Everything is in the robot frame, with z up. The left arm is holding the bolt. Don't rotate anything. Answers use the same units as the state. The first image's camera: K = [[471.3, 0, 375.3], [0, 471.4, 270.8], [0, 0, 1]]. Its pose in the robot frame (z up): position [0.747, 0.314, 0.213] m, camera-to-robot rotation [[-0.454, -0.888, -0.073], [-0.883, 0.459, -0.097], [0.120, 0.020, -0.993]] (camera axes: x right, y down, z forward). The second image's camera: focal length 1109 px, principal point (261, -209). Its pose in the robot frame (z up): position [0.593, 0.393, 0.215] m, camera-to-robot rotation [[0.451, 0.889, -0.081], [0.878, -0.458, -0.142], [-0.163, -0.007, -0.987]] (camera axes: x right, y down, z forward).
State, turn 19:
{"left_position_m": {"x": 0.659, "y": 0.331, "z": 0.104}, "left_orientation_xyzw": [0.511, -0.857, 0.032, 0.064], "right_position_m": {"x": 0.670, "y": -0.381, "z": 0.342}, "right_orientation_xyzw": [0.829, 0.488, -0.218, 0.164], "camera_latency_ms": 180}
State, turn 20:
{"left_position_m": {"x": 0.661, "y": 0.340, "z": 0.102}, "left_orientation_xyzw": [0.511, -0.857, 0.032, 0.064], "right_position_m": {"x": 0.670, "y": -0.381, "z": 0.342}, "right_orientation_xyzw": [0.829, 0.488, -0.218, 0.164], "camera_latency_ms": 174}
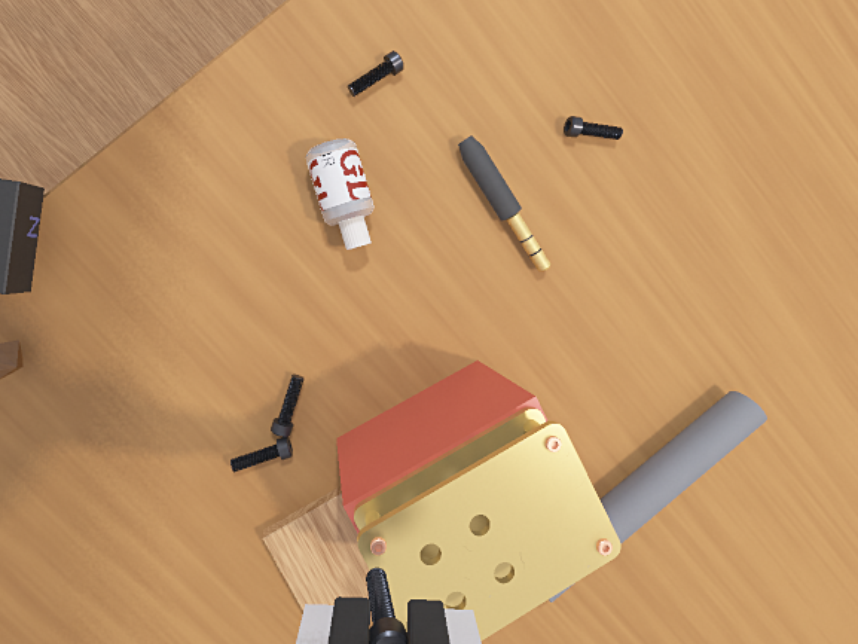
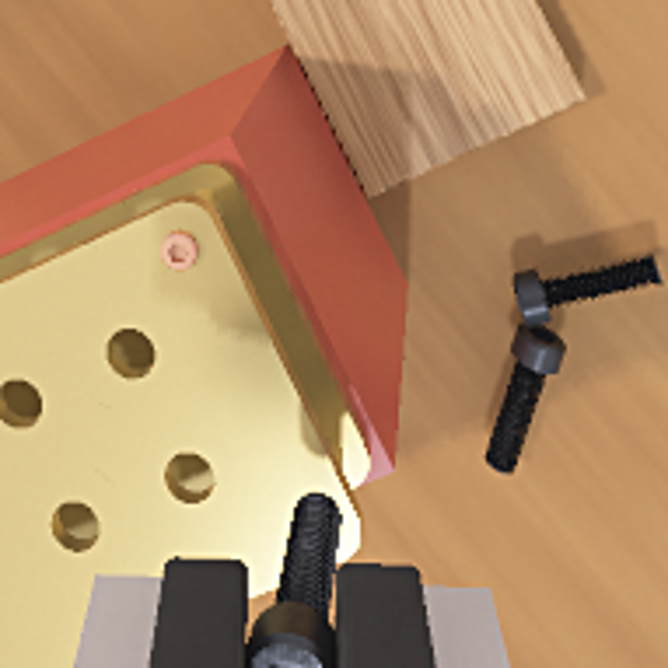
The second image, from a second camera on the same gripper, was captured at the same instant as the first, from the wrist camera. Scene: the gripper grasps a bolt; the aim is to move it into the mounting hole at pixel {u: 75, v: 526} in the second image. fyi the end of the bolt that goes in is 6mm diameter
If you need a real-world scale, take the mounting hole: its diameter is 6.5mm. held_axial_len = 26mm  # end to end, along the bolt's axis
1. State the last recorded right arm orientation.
[0.829, 0.488, -0.218, 0.164]
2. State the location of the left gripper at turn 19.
{"x": 0.659, "y": 0.331, "z": 0.104}
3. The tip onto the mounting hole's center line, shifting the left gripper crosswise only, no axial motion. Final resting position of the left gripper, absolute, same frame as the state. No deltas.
{"x": 0.654, "y": 0.307, "z": 0.102}
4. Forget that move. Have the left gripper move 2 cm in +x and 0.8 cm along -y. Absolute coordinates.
{"x": 0.681, "y": 0.332, "z": 0.102}
